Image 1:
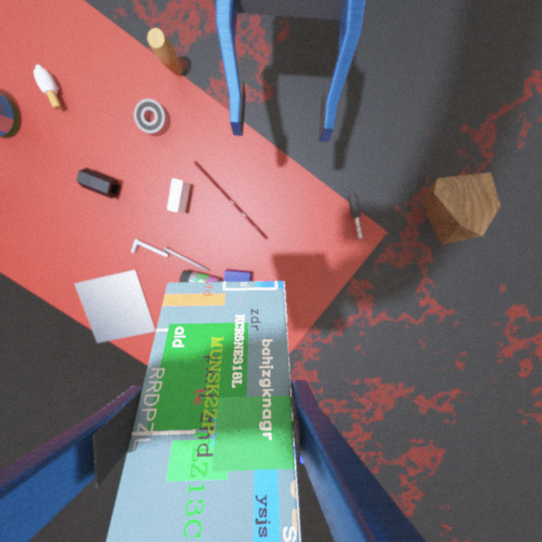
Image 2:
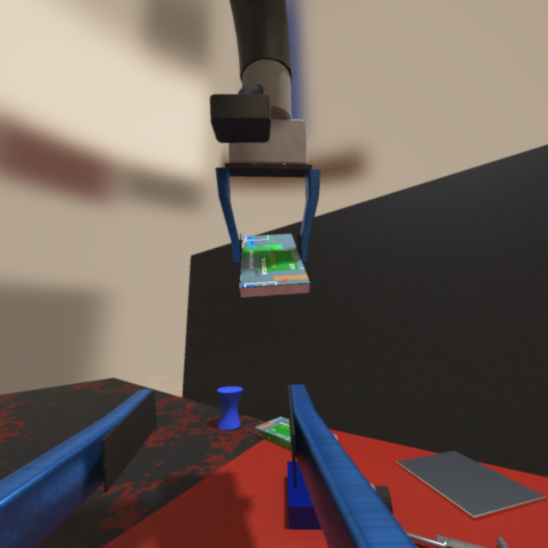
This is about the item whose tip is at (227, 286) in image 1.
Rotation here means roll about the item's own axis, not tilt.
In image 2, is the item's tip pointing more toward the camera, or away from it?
Toward
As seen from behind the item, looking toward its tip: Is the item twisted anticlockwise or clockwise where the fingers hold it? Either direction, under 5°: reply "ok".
ok
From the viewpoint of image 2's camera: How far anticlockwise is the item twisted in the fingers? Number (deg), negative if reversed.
3
